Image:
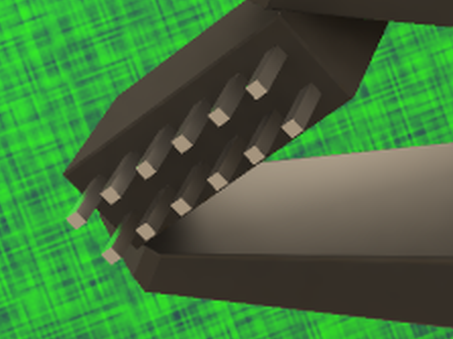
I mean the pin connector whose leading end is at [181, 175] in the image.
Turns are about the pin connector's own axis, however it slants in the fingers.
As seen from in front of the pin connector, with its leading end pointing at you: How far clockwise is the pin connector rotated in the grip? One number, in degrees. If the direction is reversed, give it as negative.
26

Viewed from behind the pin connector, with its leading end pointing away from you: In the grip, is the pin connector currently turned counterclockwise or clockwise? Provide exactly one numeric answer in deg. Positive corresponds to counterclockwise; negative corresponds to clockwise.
26
